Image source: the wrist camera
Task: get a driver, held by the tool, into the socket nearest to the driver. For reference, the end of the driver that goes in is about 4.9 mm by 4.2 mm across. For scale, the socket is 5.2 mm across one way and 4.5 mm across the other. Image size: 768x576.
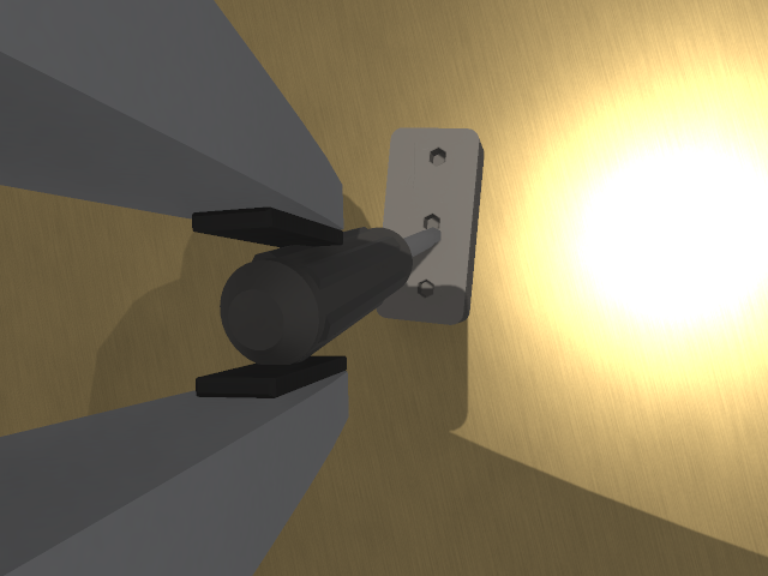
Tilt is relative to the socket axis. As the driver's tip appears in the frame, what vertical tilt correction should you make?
Tip tilted down
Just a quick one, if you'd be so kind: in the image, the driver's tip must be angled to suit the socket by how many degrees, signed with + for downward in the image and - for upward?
+11.3°
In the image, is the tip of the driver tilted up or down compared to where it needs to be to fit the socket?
up
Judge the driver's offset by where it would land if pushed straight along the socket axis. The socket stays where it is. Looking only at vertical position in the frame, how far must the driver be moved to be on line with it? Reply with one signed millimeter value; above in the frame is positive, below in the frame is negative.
+3.7 mm
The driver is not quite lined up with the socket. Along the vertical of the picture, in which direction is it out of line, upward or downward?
Downward
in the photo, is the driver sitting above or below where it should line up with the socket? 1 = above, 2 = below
2
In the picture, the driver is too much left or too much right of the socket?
Too much right
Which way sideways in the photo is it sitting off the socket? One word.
right
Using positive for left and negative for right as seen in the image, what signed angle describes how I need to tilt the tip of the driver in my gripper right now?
1.9°
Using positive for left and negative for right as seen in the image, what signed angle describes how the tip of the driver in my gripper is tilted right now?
-1.9°
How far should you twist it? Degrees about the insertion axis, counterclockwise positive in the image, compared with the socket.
-7.0
